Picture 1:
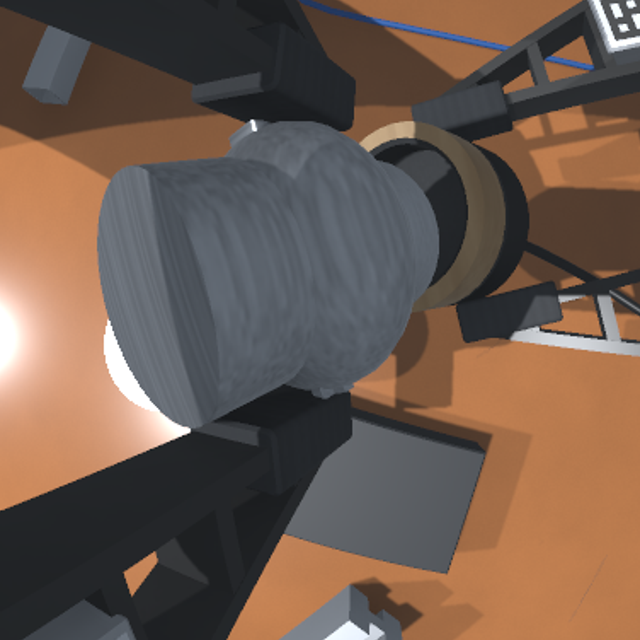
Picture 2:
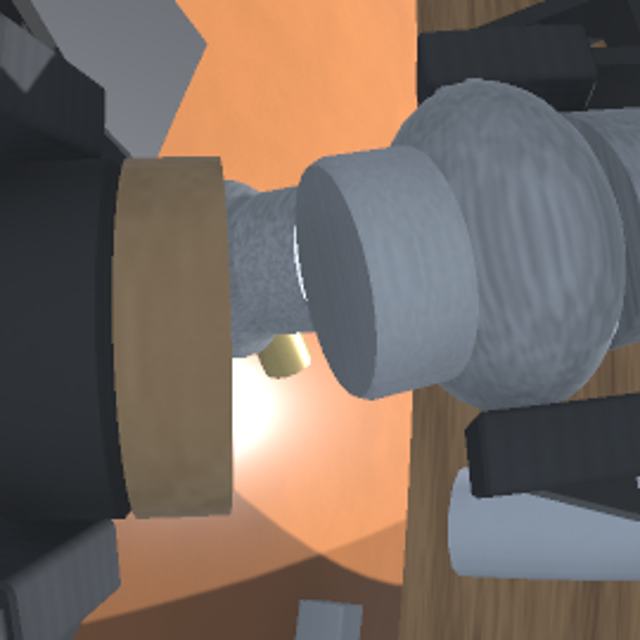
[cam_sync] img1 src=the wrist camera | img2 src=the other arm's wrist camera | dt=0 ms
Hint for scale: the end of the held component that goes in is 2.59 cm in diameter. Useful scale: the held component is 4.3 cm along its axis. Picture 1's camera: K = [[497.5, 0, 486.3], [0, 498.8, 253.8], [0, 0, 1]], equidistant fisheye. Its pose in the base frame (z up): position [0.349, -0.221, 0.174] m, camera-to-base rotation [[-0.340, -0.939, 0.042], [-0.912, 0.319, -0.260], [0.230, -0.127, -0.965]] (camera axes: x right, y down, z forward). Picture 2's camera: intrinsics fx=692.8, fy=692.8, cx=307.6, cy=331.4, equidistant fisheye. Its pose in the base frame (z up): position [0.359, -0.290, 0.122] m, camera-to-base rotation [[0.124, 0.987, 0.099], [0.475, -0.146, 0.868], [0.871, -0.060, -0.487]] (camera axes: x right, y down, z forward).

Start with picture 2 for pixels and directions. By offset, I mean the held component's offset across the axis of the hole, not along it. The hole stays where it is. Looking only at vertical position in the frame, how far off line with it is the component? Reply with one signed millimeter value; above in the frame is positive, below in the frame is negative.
+5 mm
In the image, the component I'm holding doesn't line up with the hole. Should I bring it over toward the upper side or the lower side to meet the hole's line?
lower
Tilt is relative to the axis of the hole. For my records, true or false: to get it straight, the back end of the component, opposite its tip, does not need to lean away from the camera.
True
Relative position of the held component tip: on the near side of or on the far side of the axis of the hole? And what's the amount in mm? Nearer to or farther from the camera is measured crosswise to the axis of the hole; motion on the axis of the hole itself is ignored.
near side, 3 mm
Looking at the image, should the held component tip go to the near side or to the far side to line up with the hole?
far side
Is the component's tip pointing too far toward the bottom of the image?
Yes
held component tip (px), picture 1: (377, 236)
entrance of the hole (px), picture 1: (397, 216)
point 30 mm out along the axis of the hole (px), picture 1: (279, 202)
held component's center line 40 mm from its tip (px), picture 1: (167, 295)
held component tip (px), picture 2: (330, 282)
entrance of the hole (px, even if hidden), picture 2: (220, 335)
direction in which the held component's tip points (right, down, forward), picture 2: [-0.95, 0.21, -0.23]
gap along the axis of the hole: 11 mm
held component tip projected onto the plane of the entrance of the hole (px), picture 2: (220, 284)
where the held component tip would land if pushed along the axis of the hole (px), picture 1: (414, 238)
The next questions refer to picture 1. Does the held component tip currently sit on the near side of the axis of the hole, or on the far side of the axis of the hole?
near side
